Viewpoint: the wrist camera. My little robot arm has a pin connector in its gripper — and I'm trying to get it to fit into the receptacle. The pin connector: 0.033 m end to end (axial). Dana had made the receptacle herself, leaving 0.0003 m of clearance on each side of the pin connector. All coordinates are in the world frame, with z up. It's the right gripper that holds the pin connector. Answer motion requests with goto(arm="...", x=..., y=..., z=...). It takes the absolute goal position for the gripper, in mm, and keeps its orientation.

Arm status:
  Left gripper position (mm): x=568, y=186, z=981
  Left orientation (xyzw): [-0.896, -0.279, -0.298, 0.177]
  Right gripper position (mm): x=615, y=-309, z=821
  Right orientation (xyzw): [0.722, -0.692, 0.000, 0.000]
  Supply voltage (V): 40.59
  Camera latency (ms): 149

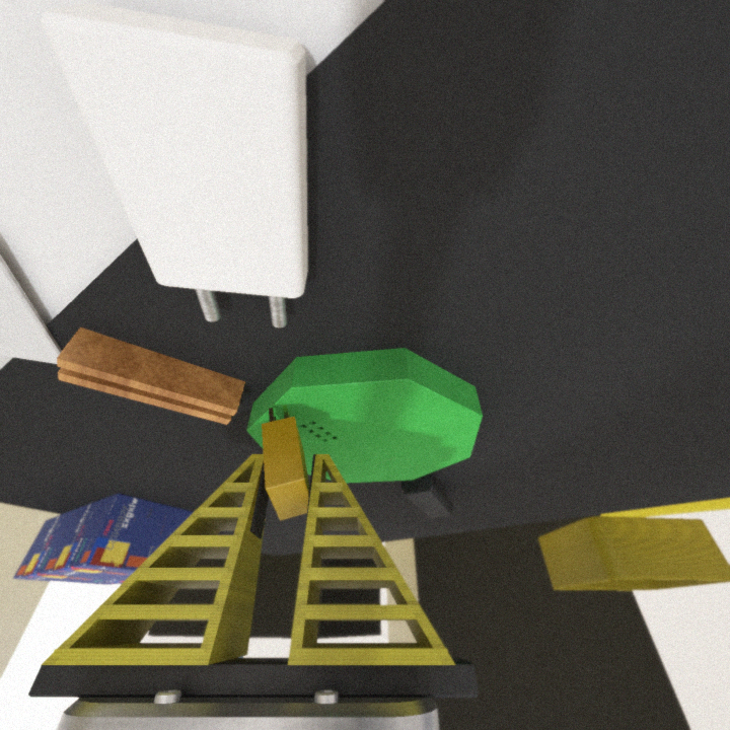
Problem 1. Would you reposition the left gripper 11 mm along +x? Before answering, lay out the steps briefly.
Now at x=568, y=186, z=981
Move by x=11, y=0, z=0
x: 568 + 11 = 579
y: 186 + 0 = 186
z: 981 + 0 = 981
Answer: goto(arm="left", x=579, y=186, z=981)
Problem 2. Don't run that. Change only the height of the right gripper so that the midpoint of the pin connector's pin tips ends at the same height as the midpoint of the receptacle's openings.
goto(arm="right", x=615, y=-309, z=819)
